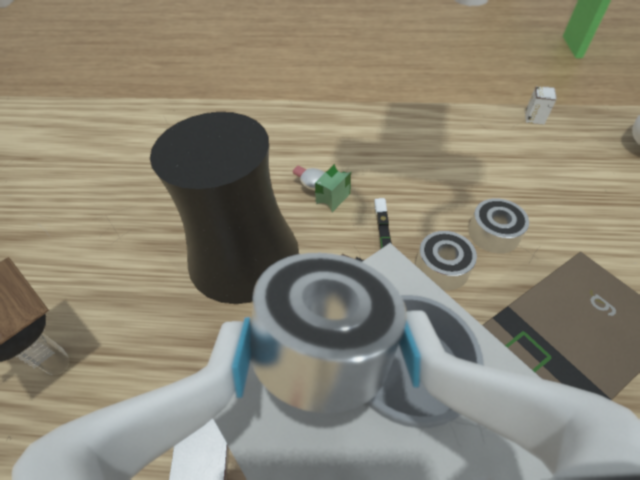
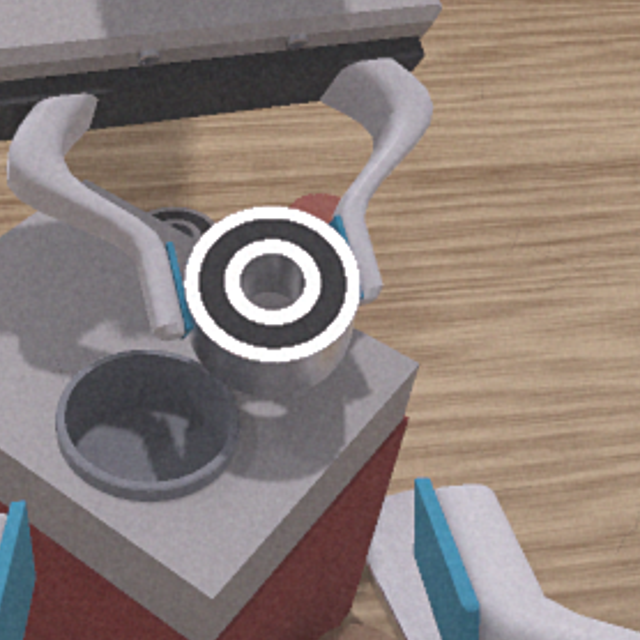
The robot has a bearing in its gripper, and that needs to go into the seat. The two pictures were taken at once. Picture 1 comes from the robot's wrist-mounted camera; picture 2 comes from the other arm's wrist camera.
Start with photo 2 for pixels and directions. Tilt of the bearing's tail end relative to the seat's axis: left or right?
left
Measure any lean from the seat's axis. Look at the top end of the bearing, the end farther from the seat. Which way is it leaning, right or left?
Left
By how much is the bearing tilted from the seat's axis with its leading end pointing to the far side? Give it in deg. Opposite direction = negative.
20
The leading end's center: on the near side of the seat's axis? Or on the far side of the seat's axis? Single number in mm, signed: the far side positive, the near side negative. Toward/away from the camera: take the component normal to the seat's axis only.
15.6
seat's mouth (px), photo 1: [414, 352]
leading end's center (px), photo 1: [320, 349]
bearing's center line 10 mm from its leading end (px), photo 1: [325, 322]
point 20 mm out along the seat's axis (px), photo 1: [425, 322]
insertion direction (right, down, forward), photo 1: [0.03, 0.62, 0.79]
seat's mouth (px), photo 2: [148, 414]
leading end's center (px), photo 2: [269, 319]
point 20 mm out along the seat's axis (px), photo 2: [152, 352]
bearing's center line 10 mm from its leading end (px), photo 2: [271, 299]
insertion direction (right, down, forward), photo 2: [-0.08, 0.73, 0.68]
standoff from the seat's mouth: 18.0 mm
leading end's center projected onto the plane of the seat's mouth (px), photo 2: [260, 375]
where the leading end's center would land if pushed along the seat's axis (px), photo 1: [322, 373]
